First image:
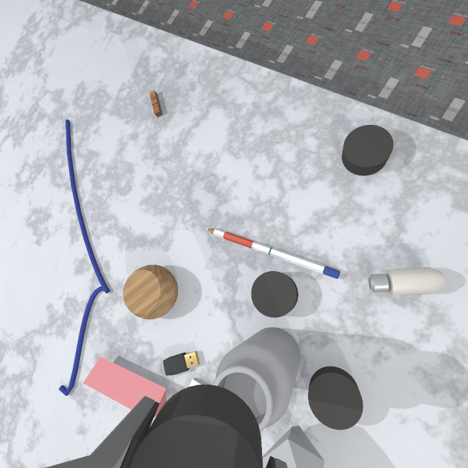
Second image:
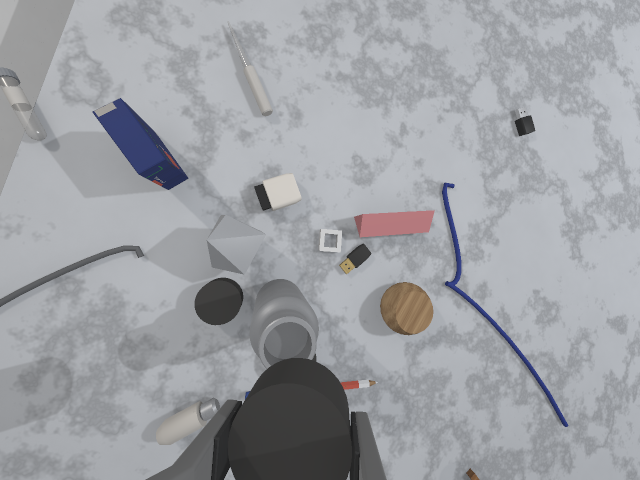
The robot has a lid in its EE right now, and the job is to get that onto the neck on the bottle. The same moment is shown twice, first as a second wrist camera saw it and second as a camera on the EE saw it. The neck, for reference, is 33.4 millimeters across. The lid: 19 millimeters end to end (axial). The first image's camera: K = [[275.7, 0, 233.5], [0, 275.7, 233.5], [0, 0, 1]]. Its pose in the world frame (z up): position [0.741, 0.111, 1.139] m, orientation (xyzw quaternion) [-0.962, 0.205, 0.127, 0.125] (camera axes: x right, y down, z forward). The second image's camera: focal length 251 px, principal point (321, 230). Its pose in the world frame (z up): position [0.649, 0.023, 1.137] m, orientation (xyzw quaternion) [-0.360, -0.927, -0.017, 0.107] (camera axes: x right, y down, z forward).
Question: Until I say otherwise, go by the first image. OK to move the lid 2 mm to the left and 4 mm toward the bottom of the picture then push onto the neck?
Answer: Not yet. Swing the lid's rear end 14 degrees to the left and 7 degrees toward the top of the picture, pivoting on its leading end. Then make that move, and slide it straight on.
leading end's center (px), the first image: (206, 441)
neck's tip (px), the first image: (240, 401)
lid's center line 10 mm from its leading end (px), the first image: (200, 463)
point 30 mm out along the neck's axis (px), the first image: (219, 429)
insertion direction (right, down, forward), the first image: [0.30, 0.19, 0.94]
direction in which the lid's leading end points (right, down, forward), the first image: [0.06, 0.08, 1.00]
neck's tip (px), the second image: (288, 346)
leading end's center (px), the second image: (298, 409)
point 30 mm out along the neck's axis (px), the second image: (293, 373)
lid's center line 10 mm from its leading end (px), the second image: (293, 428)
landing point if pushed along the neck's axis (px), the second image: (288, 354)
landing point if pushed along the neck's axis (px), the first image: (242, 392)
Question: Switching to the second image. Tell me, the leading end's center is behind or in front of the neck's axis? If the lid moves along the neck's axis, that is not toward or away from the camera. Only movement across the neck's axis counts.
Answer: behind
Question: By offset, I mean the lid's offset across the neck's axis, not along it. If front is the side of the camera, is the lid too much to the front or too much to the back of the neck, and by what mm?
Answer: Too much to the back, 4 mm.
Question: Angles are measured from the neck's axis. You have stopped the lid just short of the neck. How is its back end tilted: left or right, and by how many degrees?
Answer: Left, 15°
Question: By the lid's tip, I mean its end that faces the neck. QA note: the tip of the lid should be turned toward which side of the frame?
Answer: Left
